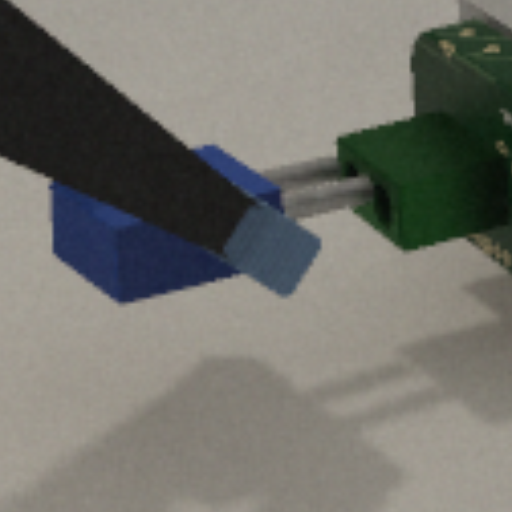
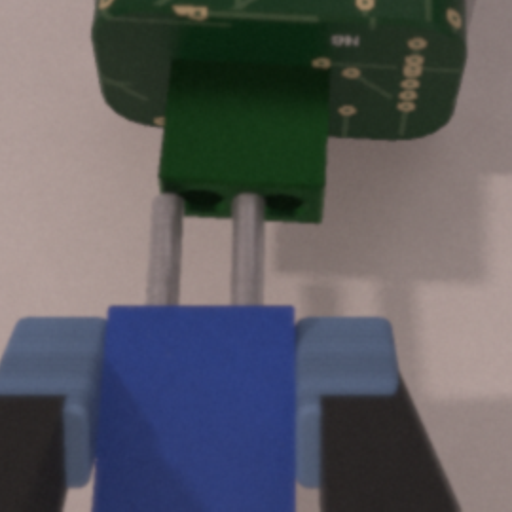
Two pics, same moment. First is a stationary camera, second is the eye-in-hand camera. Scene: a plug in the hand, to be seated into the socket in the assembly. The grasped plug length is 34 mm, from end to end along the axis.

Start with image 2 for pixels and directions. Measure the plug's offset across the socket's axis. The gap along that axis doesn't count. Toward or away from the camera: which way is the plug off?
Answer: Toward the camera
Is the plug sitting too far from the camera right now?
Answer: No
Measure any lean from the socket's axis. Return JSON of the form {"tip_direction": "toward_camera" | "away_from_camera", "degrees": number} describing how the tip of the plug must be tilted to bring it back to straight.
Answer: {"tip_direction": "toward_camera", "degrees": 3}
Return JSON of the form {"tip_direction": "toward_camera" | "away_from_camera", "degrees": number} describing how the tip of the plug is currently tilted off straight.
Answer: {"tip_direction": "away_from_camera", "degrees": 3}
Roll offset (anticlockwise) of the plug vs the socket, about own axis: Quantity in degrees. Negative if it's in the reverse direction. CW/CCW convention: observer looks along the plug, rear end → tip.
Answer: +1
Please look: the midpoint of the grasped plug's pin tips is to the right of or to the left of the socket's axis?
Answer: left
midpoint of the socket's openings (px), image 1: (367, 194)
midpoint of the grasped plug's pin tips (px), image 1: (350, 178)
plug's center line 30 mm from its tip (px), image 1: (115, 235)
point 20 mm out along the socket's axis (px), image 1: (207, 236)
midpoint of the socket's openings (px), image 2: (241, 203)
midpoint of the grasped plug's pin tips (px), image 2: (208, 201)
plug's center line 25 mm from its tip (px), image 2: (199, 453)
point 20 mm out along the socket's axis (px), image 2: (226, 401)
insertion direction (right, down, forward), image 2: [0.05, -0.82, 0.56]
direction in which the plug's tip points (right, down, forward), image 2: [0.00, -0.80, 0.60]
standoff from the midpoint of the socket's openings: 0.5 mm
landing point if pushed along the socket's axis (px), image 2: (208, 197)
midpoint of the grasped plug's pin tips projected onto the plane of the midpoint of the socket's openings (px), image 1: (354, 177)
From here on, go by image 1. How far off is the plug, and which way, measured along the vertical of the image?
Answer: 2.3 mm toward the top
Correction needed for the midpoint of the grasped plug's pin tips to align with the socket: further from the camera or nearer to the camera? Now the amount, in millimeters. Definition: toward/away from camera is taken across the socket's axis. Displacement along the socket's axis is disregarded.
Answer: nearer, 2.5 mm
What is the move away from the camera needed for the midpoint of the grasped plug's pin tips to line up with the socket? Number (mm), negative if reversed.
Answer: -2.5
